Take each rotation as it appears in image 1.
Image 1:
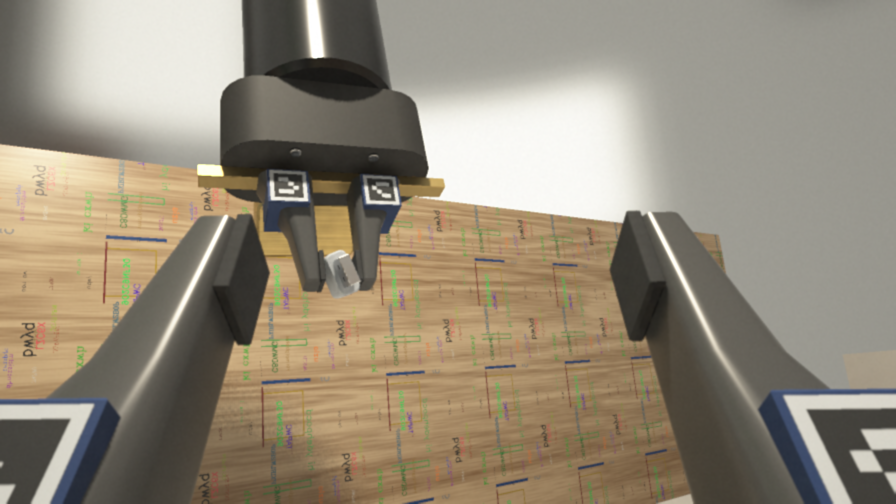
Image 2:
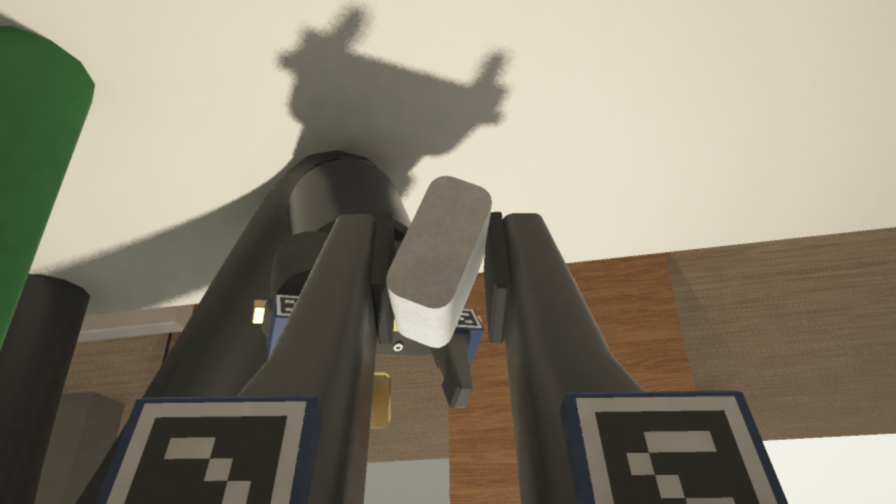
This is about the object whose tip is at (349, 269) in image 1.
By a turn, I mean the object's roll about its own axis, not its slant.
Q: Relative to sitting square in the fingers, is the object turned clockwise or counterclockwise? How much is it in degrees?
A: 22 degrees counterclockwise
